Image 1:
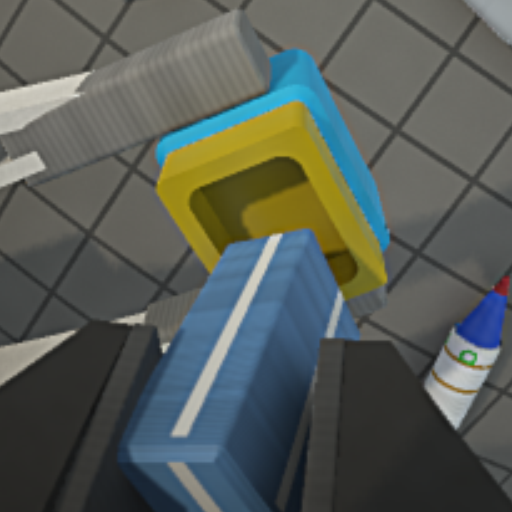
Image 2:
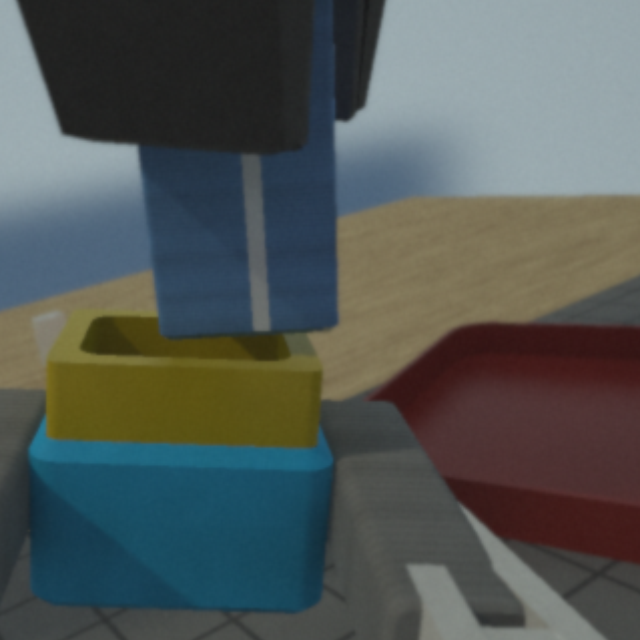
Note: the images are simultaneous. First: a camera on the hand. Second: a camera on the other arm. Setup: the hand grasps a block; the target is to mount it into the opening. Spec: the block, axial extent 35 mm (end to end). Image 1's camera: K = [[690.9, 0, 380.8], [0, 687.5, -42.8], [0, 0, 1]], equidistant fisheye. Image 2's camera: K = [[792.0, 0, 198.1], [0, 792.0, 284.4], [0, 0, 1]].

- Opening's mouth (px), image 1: (275, 238)
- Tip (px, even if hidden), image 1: (296, 289)
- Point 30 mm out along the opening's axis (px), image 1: (276, 432)
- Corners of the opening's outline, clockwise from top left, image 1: (180, 194), (292, 149), (364, 276), (260, 314)
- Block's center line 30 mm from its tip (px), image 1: (221, 479)
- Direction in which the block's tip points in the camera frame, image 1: [0.11, -0.15, 0.98]
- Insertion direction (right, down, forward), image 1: [-0.13, -0.19, 0.97]
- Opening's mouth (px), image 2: (186, 336)
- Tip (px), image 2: (248, 314)
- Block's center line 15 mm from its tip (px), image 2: (238, 167)
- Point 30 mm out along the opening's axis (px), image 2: (197, 21)
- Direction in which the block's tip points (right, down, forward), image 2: [0.09, 0.91, 0.41]
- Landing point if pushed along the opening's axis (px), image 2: (247, 339)
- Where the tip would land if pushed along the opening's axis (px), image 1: (295, 276)

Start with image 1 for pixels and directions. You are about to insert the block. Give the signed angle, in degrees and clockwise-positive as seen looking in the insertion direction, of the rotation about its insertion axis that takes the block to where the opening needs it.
-3.6°

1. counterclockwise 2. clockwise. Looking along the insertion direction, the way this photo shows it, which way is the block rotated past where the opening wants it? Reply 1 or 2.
2

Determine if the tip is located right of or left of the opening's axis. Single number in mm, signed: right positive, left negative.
2.3

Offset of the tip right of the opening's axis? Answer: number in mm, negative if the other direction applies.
2.3

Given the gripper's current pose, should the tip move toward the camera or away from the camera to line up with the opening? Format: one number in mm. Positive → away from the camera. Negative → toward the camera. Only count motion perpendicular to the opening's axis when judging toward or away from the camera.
-5.7

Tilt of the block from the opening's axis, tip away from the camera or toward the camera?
Away

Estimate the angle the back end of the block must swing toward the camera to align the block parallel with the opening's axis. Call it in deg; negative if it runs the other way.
-1.6

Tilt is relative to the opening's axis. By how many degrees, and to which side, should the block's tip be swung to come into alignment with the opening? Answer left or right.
13.8 degrees, left

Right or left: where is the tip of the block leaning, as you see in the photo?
right

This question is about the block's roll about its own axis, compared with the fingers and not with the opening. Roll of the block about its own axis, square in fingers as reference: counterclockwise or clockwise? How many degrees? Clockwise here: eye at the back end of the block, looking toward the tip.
Counterclockwise, 19.3°

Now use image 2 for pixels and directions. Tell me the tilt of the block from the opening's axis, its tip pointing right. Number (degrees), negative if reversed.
6.9

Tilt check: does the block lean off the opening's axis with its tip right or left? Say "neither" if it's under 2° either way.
Right
